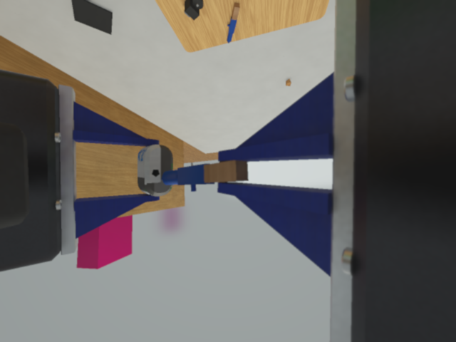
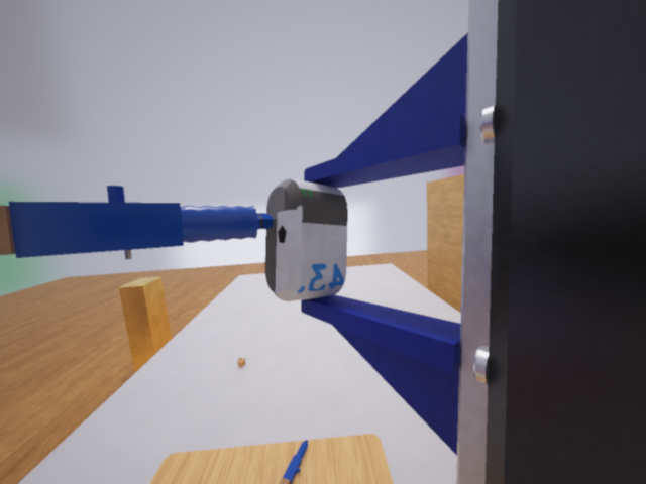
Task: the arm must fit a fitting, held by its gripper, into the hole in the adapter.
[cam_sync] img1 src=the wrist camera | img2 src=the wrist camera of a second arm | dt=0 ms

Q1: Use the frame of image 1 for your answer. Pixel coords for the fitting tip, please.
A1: [163, 178]

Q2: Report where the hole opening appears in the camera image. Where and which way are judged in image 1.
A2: [155, 172]

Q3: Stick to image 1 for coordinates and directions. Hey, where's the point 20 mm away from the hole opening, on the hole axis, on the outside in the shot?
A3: [168, 173]

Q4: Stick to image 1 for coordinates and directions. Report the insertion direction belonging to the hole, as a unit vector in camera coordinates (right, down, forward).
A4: [-0.67, -0.02, 0.74]

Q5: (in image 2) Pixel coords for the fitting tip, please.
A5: [271, 221]

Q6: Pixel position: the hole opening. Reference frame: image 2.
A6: [281, 234]

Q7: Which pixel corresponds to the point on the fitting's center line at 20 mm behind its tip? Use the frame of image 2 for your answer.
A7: [189, 224]

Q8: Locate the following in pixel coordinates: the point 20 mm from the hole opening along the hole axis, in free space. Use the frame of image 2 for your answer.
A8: [198, 231]

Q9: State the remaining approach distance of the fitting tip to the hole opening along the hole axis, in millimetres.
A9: 1 mm

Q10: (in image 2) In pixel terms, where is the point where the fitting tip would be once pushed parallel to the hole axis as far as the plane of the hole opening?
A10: [274, 221]

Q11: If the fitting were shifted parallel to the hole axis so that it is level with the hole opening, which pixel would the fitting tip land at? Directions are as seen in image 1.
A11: [162, 178]

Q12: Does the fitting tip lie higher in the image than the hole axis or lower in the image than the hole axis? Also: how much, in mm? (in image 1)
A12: lower, 3 mm

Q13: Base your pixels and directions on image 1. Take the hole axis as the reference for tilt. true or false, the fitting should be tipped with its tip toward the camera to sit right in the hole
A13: false

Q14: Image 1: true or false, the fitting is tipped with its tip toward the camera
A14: true

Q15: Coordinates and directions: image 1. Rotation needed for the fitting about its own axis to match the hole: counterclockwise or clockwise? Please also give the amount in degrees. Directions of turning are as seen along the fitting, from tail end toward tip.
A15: Hard to tell from this view: somewhere between 4° clockwise and 25° counterclockwise. A closer look or another angle would help.

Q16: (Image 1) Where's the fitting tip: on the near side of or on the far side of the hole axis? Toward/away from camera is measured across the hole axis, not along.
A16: far side

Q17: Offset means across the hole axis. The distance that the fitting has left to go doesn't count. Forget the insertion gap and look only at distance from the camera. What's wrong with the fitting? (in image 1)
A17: Too far from the camera.
